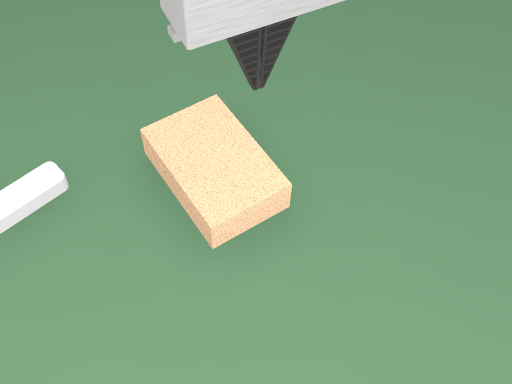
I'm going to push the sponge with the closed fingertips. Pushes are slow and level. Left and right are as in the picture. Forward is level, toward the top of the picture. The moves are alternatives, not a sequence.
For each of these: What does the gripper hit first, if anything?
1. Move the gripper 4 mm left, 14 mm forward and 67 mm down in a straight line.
Nothing
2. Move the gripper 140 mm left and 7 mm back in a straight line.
Nothing
